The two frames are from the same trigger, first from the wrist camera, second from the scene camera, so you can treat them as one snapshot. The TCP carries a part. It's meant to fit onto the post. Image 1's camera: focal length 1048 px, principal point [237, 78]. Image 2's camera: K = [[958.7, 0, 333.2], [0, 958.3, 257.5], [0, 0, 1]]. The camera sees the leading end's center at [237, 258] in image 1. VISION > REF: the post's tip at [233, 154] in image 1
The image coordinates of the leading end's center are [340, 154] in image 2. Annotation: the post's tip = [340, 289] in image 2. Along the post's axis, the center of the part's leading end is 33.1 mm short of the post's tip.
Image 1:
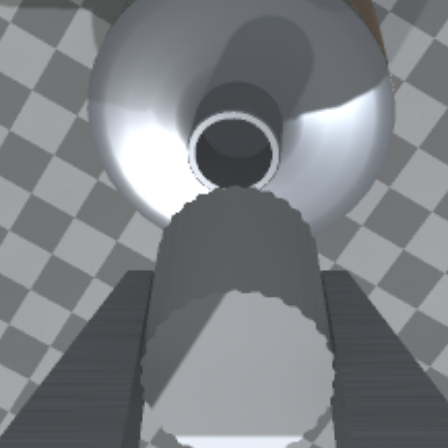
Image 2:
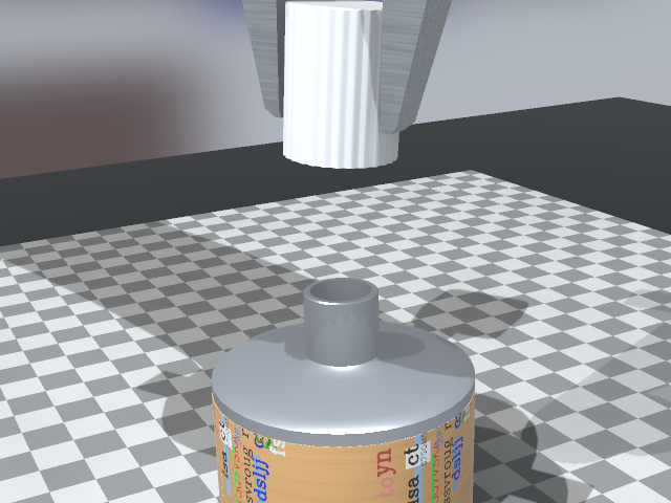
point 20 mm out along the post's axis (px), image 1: [225, 202]
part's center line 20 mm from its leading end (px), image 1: [237, 327]
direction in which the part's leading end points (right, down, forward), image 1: [0.00, -0.31, 0.95]
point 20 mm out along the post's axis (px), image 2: [338, 207]
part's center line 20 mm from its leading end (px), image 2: [343, 61]
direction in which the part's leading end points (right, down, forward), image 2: [-0.03, 0.94, 0.33]
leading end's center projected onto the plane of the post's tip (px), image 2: [343, 296]
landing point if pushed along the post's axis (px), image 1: [248, 171]

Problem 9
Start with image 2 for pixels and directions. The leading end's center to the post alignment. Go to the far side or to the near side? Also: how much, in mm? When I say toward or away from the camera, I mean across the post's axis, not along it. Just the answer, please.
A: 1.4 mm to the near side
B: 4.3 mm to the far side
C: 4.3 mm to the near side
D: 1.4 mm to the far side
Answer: B

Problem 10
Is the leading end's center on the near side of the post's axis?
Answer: yes

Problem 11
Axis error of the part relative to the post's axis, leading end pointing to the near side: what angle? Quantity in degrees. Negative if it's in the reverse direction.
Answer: -1

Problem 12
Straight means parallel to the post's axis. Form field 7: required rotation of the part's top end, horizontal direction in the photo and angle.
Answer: Left, 4°

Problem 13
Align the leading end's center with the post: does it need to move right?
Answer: no

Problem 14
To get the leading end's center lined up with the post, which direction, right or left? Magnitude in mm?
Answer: 0.7 mm left

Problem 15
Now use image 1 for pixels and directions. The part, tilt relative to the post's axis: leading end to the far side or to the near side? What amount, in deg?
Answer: 1 deg to the far side
